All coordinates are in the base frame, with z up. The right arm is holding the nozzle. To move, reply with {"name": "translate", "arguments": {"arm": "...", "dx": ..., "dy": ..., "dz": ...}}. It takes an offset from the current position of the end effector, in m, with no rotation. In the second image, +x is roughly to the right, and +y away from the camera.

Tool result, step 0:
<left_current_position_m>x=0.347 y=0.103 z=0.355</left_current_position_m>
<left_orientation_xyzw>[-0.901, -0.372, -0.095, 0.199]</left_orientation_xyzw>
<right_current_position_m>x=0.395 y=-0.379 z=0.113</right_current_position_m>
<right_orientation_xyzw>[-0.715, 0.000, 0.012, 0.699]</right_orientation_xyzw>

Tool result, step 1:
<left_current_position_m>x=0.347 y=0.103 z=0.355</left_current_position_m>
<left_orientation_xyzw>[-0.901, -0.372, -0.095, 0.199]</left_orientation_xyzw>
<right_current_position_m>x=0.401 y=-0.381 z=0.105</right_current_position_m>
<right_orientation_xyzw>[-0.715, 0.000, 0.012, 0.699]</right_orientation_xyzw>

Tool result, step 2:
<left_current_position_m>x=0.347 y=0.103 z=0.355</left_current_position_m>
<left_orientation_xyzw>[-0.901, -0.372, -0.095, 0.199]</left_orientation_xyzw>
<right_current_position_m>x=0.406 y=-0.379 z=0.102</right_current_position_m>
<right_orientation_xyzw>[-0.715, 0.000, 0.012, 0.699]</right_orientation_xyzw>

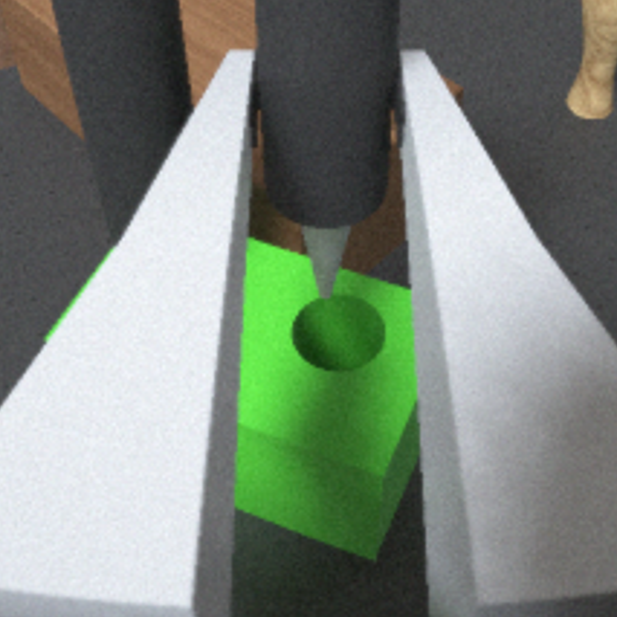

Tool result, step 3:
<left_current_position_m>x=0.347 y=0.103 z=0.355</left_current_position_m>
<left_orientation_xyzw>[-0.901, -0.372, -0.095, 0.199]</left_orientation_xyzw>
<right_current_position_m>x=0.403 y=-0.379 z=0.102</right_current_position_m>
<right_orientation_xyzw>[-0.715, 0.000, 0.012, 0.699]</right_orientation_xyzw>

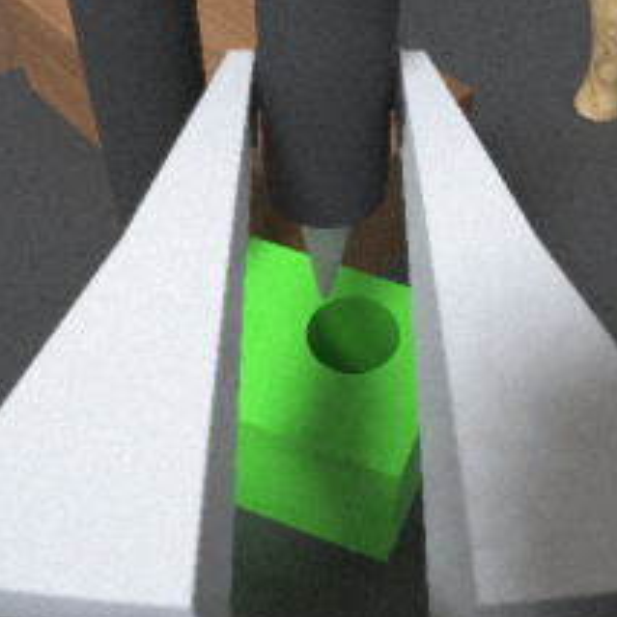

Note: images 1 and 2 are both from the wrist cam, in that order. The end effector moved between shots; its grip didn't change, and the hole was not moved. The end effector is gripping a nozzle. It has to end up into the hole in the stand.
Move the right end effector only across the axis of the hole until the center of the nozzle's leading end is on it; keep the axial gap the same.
{"name": "translate", "arguments": {"arm": "right", "dx": 0.005, "dy": -0.001, "dz": 0.000}}

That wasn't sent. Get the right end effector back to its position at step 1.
{"name": "translate", "arguments": {"arm": "right", "dx": -0.002, "dy": -0.002, "dz": 0.003}}

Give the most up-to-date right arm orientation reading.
[-0.715, 0.000, 0.012, 0.699]
